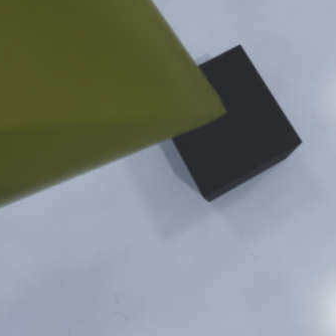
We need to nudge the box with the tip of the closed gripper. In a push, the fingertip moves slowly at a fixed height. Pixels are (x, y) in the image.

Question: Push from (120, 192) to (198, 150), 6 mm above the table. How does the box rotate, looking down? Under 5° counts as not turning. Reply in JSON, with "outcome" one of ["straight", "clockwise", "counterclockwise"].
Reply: {"outcome": "straight"}
